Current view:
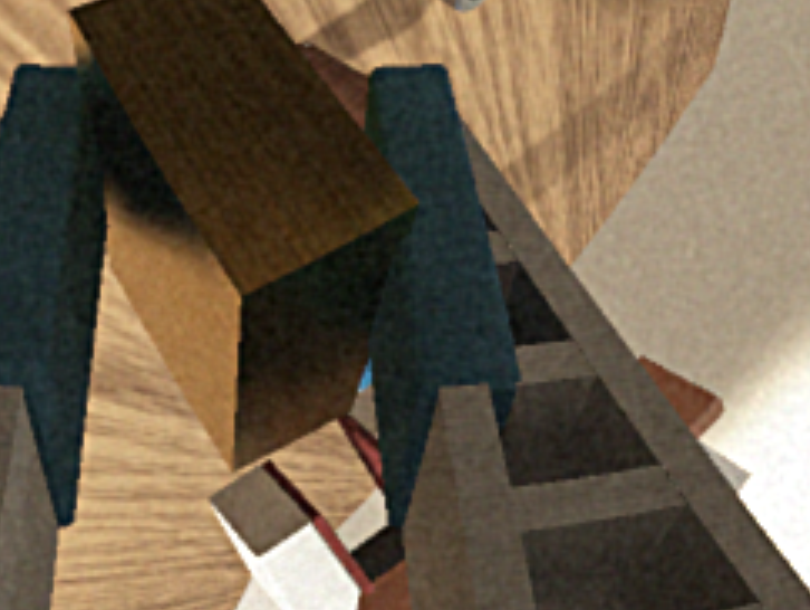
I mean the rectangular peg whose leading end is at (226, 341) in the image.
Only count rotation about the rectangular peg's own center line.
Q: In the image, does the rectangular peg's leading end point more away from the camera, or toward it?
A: Away
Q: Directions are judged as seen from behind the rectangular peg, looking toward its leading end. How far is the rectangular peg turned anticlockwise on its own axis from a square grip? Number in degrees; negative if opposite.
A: 29
